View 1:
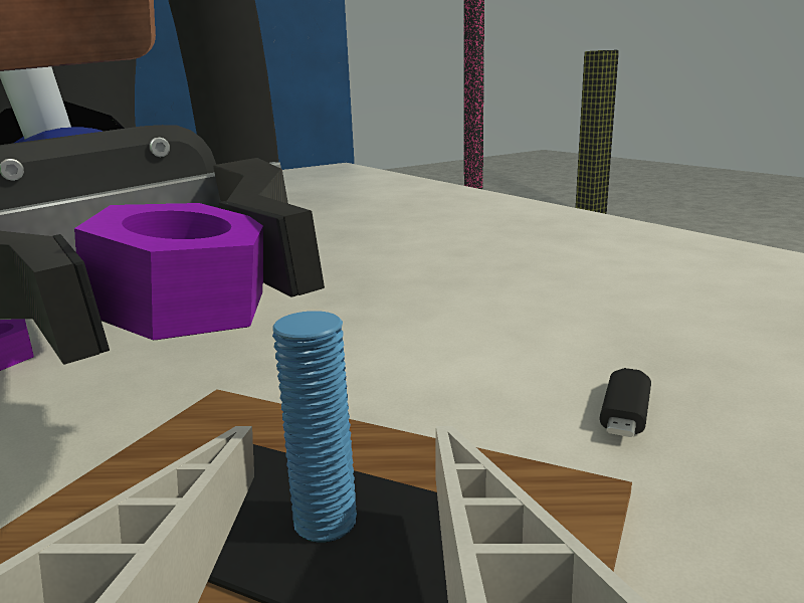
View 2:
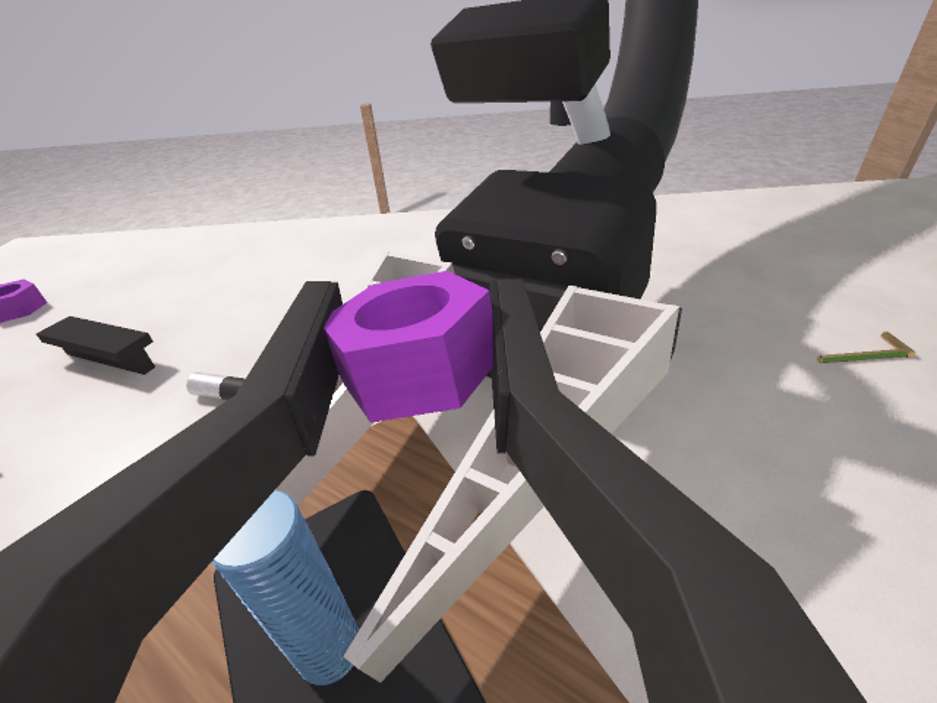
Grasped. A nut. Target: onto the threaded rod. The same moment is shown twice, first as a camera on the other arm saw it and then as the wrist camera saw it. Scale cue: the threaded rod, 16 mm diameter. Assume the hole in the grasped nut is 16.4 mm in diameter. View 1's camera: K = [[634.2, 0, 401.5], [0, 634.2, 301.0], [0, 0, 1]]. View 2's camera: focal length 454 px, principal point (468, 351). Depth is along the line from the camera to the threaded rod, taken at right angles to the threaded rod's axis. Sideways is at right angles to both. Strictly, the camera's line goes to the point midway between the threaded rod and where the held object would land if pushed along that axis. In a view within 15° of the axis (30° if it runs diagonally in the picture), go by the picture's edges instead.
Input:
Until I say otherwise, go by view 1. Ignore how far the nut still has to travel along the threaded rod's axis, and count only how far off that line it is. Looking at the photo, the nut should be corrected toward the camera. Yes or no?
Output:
No
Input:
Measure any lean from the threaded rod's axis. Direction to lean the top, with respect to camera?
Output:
Away from the camera.
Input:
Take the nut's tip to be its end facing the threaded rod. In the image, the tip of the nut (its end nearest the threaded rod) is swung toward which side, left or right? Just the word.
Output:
left
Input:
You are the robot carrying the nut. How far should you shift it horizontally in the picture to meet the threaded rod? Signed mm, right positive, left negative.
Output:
+23.2 mm
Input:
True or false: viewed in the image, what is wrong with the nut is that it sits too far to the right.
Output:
False
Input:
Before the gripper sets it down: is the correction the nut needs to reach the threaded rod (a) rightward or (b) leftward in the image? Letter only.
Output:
a
